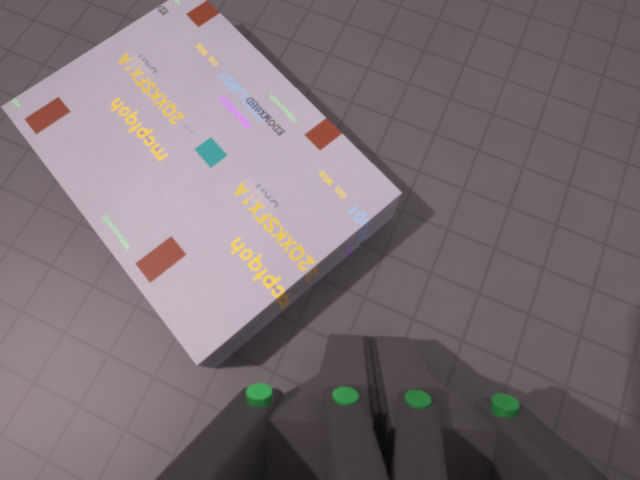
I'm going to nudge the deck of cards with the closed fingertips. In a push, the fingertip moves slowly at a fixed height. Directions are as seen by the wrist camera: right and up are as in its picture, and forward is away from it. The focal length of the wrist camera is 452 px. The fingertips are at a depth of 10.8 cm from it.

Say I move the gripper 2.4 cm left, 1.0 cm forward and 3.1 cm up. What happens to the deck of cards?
It slides along with almost no turn.

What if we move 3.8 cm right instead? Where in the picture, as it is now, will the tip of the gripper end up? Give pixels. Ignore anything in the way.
(526, 377)

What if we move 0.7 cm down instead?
(366, 407)

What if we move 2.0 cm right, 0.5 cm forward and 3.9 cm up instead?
(442, 214)
